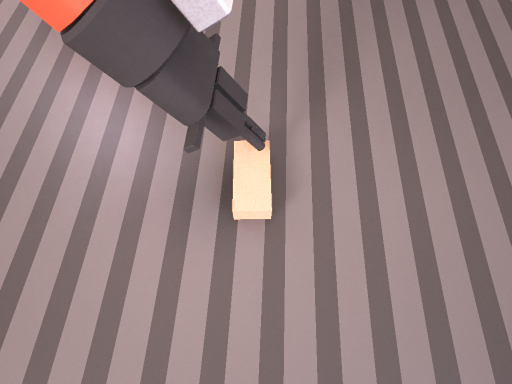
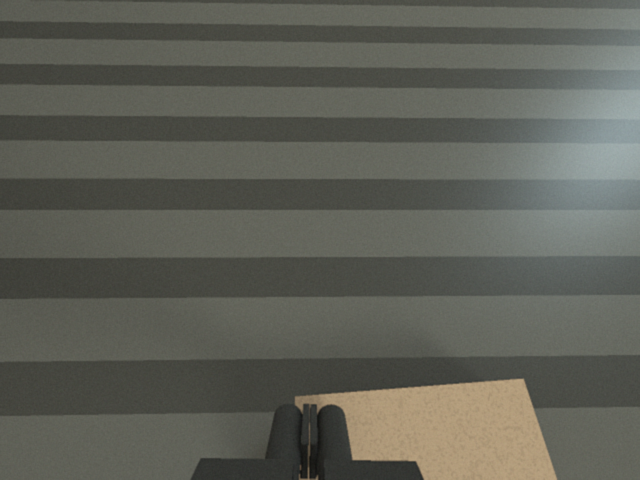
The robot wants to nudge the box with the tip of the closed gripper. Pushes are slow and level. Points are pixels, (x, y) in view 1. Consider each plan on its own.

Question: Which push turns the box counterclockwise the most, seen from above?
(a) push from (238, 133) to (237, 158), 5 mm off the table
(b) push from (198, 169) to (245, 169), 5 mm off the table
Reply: (a)

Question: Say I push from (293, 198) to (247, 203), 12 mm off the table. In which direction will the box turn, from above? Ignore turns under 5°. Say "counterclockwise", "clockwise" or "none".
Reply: clockwise

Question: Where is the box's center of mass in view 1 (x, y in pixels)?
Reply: (252, 178)
